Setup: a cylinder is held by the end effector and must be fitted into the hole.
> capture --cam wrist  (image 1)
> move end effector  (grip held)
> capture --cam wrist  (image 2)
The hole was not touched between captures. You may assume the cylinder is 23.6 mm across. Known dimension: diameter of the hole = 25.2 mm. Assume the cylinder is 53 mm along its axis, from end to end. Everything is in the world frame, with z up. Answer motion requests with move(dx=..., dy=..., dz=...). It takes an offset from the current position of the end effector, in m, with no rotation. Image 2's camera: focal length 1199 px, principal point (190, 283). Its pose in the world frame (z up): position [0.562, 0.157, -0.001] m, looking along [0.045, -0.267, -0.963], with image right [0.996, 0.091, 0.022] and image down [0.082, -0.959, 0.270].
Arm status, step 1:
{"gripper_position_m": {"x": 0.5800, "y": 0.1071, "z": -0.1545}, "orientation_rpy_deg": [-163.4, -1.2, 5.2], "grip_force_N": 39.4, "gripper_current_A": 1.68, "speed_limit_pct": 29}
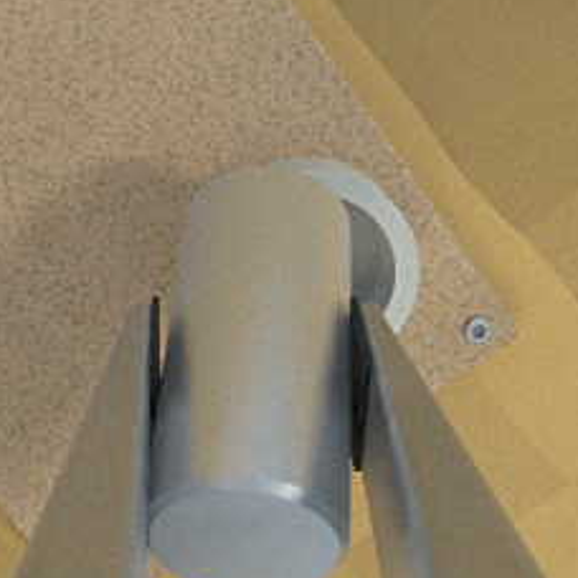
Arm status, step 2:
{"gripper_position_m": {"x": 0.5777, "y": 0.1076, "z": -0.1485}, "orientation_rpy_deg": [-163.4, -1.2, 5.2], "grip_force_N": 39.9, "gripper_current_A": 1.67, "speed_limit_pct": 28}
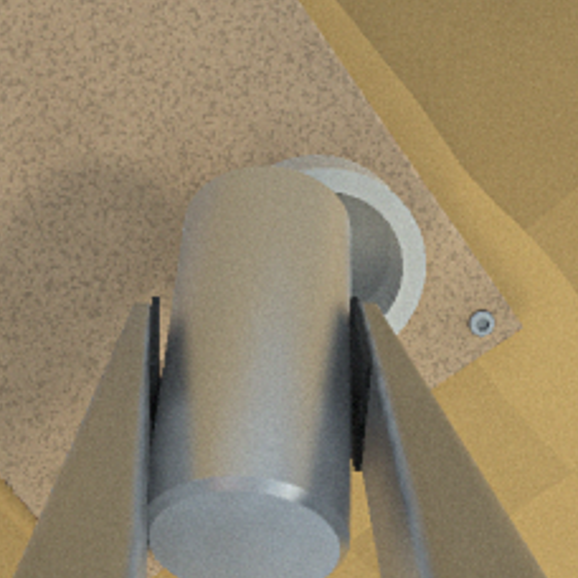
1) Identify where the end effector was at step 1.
{"x": 0.5800, "y": 0.1071, "z": -0.1545}
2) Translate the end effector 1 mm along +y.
move(dx=0.0000, dy=0.0010, dz=0.0000)
